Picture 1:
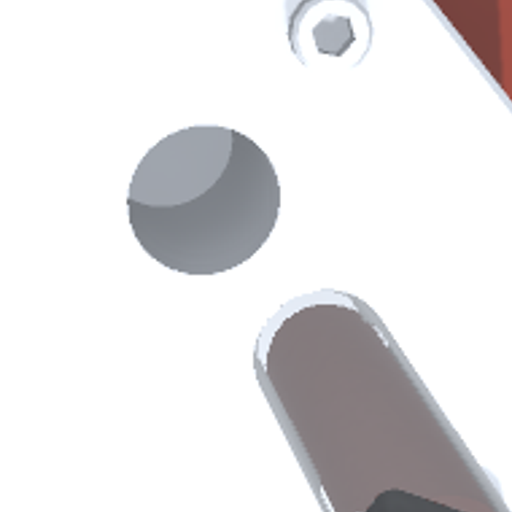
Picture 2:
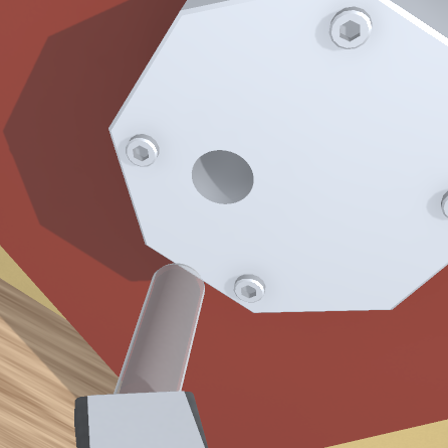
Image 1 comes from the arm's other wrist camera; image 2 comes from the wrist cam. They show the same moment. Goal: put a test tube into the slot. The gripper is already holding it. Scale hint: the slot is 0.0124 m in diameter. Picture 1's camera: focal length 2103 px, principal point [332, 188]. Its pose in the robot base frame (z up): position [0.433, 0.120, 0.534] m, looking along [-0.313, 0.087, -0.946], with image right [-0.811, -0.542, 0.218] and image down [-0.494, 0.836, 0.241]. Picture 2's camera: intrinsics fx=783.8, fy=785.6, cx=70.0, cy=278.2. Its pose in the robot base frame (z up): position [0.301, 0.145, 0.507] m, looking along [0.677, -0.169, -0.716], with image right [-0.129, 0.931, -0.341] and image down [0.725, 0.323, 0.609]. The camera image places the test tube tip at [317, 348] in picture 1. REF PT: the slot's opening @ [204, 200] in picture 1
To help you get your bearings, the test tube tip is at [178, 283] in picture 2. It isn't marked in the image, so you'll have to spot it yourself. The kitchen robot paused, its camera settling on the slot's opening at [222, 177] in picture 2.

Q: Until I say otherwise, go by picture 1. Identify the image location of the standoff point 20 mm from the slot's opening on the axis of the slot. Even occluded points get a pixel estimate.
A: [249, 270]
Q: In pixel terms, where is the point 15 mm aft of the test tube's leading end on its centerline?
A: [377, 451]
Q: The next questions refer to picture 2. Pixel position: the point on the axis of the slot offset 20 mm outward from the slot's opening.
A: [199, 235]
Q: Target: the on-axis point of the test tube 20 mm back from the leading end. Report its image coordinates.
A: [155, 364]
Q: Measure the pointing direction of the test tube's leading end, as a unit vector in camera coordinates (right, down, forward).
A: [0.27, -0.58, 0.77]
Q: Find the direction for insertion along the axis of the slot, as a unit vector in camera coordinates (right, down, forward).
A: [0.34, -0.61, 0.72]
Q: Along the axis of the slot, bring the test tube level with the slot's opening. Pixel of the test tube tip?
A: [223, 170]
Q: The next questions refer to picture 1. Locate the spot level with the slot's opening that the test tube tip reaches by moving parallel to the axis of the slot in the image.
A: [222, 207]
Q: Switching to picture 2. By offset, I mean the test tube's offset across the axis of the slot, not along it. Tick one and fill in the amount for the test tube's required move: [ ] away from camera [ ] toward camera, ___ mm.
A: Away from camera, 1.6 mm
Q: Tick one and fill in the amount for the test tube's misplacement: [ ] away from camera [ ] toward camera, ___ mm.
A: Toward camera, 1.6 mm
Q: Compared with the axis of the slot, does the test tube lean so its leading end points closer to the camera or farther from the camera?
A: Farther
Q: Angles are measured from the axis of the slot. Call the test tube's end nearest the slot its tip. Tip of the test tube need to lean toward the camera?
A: Yes
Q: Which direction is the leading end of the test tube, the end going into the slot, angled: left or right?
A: left
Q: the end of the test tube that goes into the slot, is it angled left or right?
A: left
